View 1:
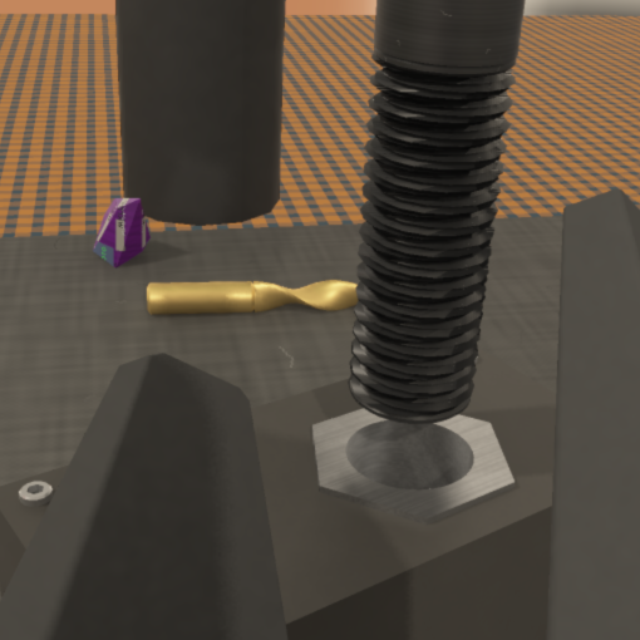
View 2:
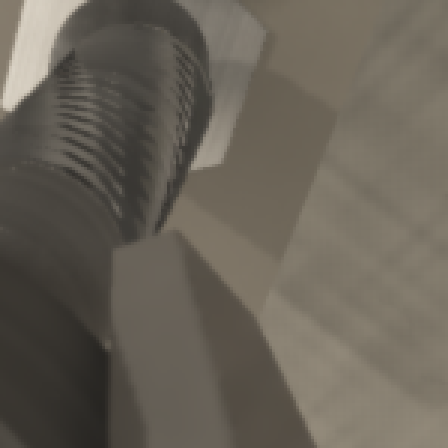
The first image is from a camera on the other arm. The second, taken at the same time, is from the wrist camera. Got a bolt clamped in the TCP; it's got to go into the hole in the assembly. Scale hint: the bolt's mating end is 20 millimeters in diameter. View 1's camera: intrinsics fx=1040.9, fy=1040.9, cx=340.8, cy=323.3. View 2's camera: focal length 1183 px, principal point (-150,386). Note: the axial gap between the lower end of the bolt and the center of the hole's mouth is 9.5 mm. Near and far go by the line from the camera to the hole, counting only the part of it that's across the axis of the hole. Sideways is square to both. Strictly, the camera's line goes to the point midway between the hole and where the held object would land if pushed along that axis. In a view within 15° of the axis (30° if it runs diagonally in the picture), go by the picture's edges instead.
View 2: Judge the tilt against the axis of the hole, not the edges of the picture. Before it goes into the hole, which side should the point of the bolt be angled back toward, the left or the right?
It should be angled back toward the left.
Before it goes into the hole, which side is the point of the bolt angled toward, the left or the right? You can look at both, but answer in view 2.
It's angled toward the right.
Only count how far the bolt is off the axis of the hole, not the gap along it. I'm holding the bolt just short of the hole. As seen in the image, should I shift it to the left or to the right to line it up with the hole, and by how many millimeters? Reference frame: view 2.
To the left, 2.5 mm
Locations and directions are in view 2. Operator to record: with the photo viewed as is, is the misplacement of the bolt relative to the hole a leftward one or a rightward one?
Rightward
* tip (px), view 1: (409,393)
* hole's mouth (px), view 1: (409,452)
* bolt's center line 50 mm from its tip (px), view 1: (442,78)
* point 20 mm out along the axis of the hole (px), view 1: (418,341)
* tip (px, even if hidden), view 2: (131,102)
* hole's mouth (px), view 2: (127,69)
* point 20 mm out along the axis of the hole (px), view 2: (99,113)
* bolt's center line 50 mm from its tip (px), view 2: (26,253)
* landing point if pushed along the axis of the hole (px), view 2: (142,82)
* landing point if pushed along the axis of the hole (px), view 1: (405,443)
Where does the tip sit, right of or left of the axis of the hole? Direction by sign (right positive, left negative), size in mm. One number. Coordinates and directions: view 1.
-0.7
